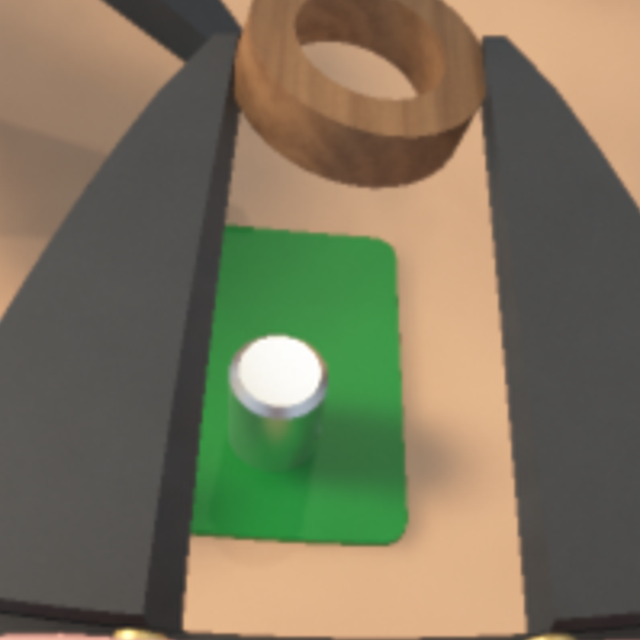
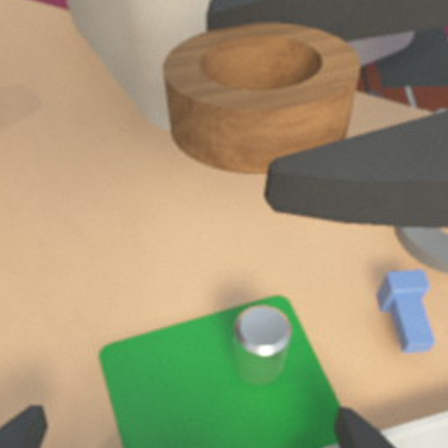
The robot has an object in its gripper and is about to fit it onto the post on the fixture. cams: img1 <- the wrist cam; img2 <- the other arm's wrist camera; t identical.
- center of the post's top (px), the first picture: (279, 370)
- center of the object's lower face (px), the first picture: (349, 94)
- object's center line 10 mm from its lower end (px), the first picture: (368, 49)
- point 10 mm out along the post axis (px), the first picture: (282, 345)
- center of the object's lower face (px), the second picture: (258, 124)
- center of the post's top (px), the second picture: (263, 326)
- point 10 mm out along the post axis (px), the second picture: (265, 311)
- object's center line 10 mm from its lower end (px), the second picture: (260, 71)
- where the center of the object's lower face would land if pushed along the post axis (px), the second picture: (243, 317)
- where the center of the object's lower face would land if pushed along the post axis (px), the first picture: (308, 350)
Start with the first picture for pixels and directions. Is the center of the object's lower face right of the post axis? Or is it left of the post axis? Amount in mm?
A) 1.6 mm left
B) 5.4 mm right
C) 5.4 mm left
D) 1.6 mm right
B
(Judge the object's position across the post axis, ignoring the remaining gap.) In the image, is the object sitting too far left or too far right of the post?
Right
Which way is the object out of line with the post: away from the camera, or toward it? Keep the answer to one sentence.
It is out of line away from the camera.
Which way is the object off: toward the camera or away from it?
Away from the camera, 6.0 mm.
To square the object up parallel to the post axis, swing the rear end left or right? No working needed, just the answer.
left
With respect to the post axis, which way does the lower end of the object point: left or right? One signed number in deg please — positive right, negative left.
-9.9
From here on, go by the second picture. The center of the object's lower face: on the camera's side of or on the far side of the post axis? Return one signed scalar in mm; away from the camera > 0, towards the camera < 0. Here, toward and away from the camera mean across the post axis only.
2.8
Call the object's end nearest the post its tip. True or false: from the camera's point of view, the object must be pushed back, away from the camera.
False
